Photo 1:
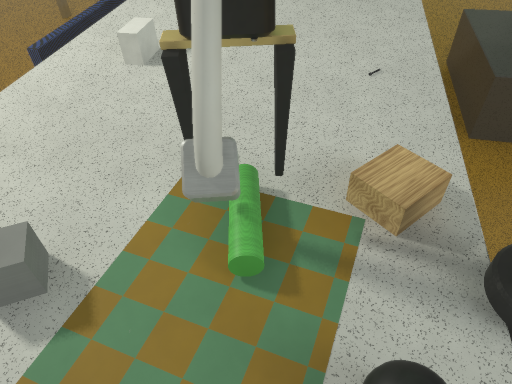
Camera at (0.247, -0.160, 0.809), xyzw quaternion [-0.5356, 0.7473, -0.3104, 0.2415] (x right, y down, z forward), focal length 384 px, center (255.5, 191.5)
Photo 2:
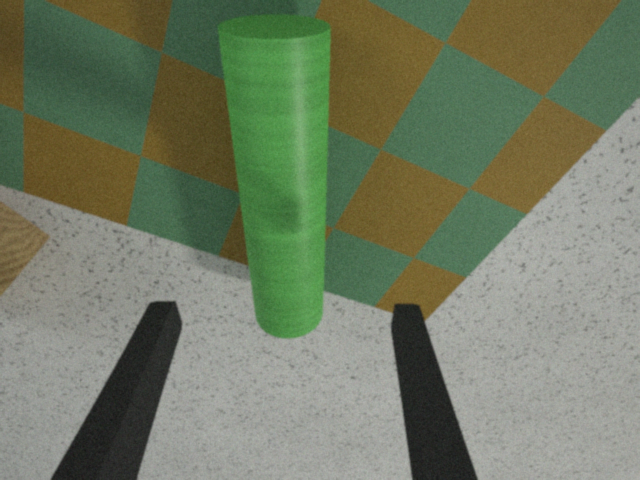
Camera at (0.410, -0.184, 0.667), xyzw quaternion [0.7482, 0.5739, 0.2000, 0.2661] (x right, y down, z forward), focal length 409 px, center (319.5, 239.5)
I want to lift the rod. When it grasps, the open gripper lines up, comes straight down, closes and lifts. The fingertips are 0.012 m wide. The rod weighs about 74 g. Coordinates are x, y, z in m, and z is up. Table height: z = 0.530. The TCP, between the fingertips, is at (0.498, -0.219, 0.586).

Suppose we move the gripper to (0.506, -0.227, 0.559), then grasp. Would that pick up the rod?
No

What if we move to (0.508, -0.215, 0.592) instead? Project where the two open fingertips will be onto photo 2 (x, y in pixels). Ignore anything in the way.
(202, 348) and (414, 350)

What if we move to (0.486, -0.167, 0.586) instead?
(338, 247) and (584, 250)
